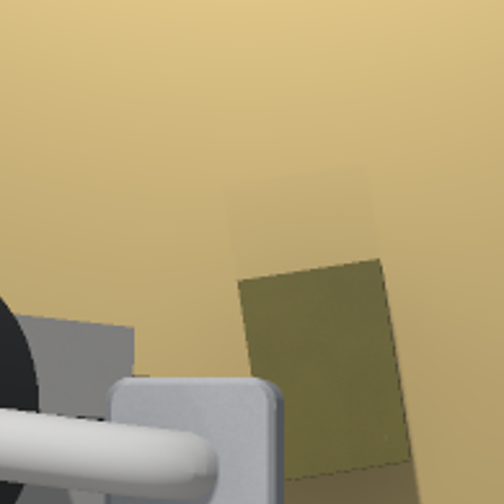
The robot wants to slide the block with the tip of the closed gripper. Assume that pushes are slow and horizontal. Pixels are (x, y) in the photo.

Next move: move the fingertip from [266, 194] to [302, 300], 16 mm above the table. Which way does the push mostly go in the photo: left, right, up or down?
down

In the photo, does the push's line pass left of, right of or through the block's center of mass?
Through it

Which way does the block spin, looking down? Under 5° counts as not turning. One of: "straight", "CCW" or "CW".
straight
